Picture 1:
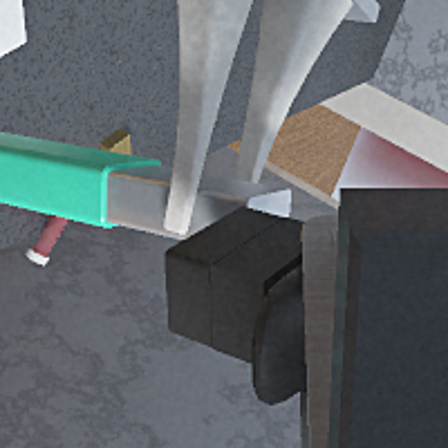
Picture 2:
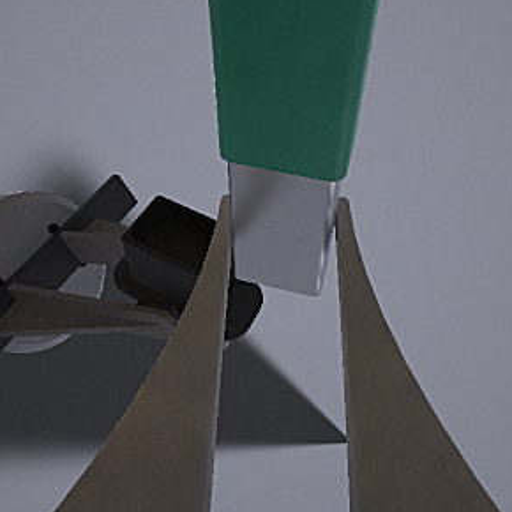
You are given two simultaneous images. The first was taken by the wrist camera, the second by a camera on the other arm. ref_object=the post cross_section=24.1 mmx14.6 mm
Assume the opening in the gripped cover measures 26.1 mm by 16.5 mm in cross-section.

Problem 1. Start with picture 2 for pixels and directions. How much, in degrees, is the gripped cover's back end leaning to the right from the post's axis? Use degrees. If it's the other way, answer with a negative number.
-1
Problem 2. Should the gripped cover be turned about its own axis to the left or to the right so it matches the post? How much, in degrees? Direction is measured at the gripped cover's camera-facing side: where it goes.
12 degrees right
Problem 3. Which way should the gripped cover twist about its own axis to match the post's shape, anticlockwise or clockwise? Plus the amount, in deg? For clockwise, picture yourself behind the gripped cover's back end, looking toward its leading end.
12 degrees clockwise
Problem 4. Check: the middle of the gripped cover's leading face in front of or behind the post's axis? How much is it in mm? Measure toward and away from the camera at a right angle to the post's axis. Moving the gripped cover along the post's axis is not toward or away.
16.5 mm behind
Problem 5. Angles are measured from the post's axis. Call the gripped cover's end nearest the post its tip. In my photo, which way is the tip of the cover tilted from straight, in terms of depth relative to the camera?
Toward the camera
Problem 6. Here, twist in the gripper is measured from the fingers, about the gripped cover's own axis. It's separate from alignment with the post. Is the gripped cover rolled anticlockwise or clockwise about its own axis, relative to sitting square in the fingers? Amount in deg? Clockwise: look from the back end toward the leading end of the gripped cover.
0 degrees
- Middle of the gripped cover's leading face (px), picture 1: (207, 266)
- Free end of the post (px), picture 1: (268, 220)
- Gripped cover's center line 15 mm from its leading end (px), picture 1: (264, 284)
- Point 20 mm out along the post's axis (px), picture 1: (338, 235)
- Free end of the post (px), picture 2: (282, 266)
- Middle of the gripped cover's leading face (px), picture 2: (179, 234)
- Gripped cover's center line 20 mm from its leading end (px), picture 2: (185, 270)
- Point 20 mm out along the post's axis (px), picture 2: (280, 305)
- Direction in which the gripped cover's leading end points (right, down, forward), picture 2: [0.03, -0.62, -0.78]
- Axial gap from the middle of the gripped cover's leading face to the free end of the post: 2.7 mm
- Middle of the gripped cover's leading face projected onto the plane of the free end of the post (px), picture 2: (178, 228)
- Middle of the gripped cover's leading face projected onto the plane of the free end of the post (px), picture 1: (197, 264)
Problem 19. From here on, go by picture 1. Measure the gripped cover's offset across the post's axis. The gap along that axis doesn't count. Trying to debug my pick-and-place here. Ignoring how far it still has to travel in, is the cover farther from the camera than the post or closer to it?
Closer
